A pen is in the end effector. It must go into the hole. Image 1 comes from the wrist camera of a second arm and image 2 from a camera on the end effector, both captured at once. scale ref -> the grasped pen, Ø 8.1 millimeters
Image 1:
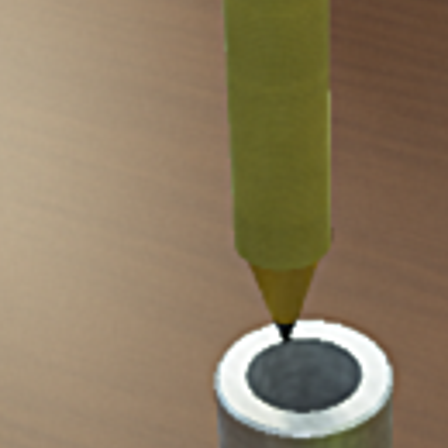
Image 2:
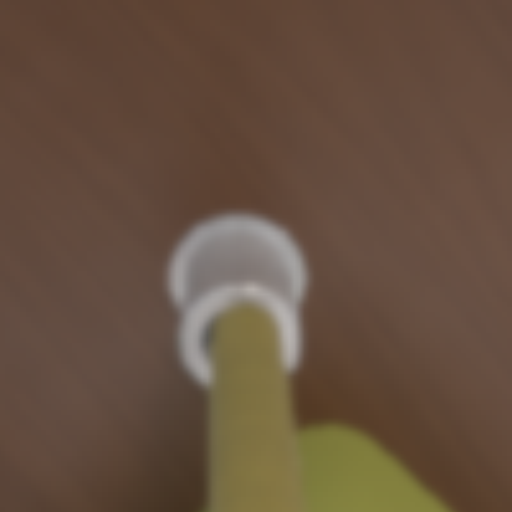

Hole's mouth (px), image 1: (304, 374)
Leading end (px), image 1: (286, 339)
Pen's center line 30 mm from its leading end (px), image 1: (276, 39)
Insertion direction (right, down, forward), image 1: [0.00, 0.78, 0.63]
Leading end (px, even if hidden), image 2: (244, 308)
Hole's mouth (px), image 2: (240, 342)
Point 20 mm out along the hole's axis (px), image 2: (243, 397)
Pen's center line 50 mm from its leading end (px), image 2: (254, 465)
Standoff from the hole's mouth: 0.2 mm
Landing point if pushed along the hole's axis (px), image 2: (244, 307)
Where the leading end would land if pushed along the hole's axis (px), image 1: (286, 340)

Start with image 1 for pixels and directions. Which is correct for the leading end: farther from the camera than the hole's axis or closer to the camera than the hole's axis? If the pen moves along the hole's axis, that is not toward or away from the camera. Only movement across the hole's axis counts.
Farther

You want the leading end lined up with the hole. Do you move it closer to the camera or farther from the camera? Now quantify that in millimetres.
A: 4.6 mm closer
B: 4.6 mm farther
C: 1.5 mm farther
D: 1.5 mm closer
A

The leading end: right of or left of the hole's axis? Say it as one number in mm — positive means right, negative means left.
-1.5

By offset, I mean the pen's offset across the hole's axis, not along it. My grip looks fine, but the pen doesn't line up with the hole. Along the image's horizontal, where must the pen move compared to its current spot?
To the right of it.
